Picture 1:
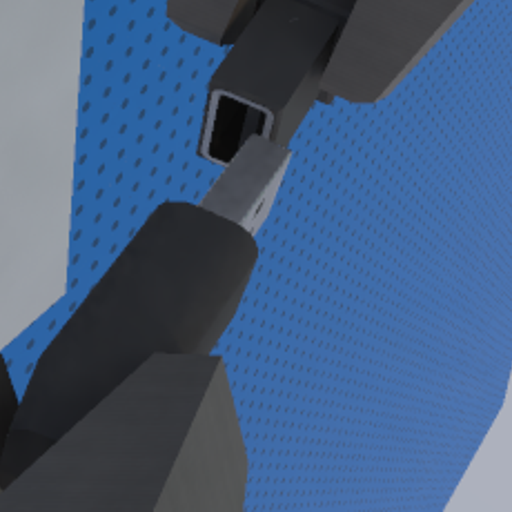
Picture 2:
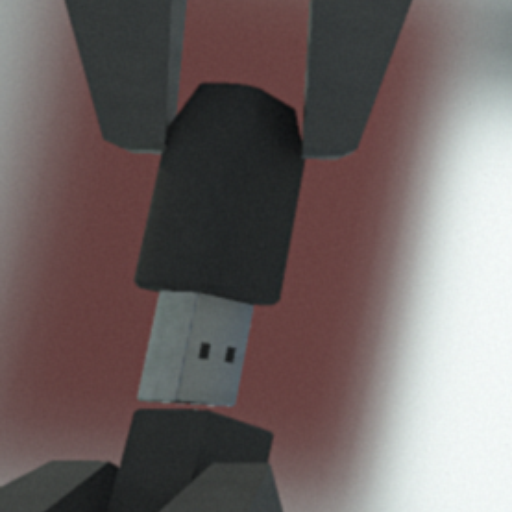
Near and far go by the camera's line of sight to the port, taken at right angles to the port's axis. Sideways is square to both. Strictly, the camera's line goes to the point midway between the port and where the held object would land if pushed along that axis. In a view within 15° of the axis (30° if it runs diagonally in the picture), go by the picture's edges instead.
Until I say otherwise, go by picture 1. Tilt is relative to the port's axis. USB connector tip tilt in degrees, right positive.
3.0
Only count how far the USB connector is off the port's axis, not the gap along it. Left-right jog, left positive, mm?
4.2 mm
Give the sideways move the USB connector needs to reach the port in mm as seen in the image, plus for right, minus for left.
-4.2 mm
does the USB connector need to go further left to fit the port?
yes
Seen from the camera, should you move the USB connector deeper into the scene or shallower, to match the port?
Shallower
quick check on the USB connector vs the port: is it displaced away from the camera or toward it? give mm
away from the camera, 1.5 mm
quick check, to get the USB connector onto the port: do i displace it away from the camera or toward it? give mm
toward the camera, 1.5 mm
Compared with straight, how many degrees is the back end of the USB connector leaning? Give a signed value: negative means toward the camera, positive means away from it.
-7.6°
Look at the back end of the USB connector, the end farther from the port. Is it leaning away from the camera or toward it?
Toward it
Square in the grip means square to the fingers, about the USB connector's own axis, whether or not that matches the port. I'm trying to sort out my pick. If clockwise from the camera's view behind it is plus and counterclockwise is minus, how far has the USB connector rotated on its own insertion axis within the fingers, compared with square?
27.8°
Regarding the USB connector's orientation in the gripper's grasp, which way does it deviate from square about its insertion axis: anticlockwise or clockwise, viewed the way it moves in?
Clockwise
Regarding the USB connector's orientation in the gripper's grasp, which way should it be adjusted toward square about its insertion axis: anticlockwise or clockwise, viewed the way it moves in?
Anticlockwise
